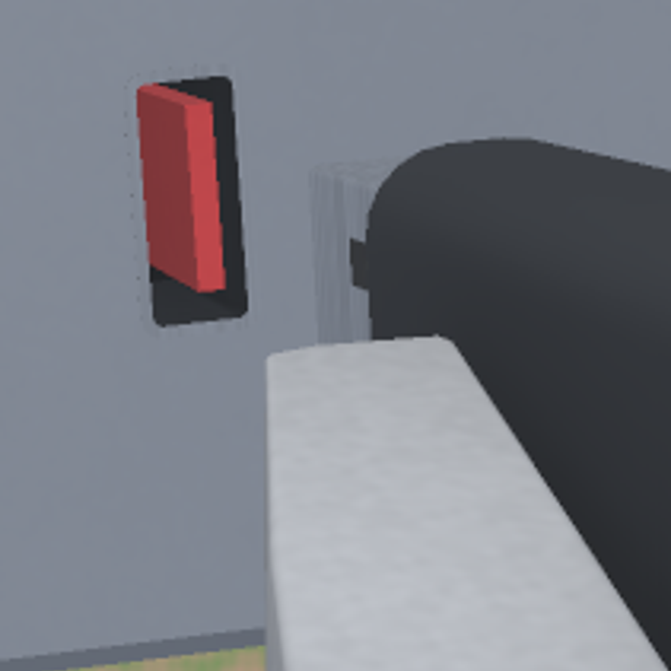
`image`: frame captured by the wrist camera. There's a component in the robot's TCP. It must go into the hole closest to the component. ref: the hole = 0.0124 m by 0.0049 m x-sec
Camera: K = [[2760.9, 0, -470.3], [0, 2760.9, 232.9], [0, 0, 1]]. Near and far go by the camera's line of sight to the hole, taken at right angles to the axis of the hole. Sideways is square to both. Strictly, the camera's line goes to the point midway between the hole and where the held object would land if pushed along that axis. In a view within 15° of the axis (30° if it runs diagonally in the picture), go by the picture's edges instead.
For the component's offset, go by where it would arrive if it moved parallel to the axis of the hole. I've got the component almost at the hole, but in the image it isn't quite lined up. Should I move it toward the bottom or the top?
top
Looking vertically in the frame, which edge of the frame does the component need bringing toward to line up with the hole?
The top edge
